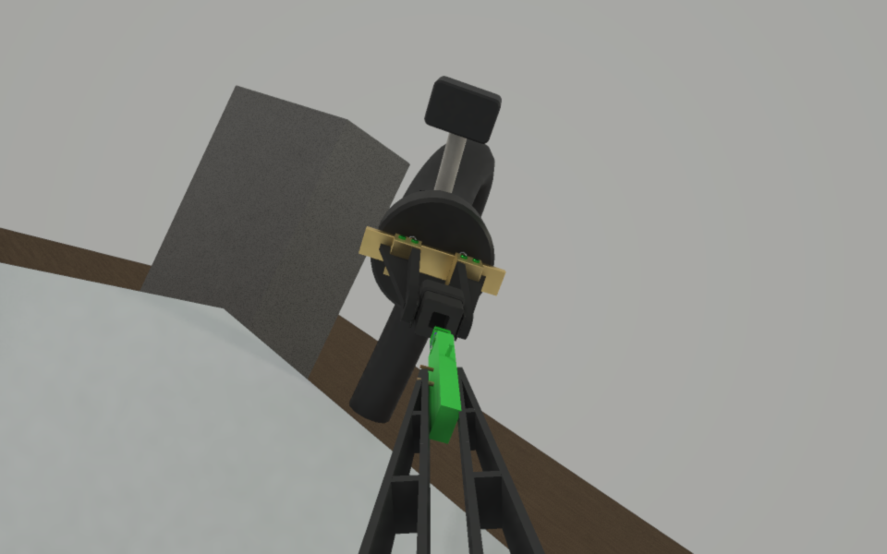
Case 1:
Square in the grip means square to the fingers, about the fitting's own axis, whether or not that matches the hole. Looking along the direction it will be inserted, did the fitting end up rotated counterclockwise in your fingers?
No

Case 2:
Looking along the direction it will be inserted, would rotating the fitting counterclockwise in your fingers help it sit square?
Yes

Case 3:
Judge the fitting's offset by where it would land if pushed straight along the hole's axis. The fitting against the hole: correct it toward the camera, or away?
away

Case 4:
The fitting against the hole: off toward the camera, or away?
toward the camera
